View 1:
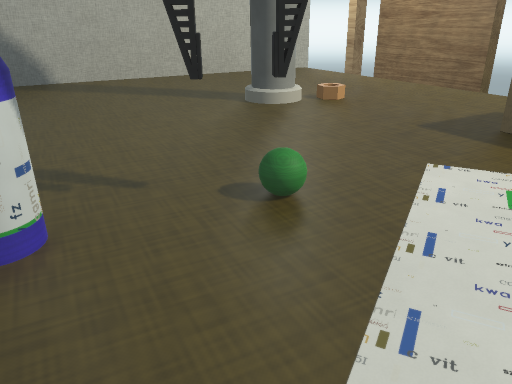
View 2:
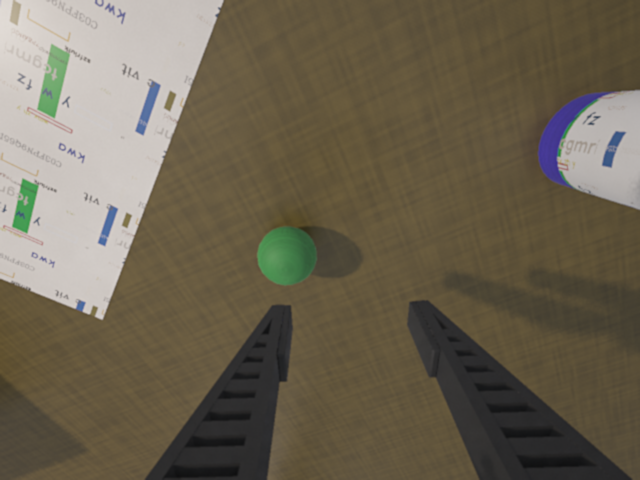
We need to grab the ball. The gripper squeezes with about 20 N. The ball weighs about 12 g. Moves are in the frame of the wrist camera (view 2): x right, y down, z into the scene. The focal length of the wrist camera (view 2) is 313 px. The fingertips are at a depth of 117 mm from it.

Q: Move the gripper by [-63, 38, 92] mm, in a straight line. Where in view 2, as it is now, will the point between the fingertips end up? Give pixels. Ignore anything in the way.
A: [242, 339]

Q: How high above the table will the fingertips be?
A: 11 mm

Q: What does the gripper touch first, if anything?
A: Nothing
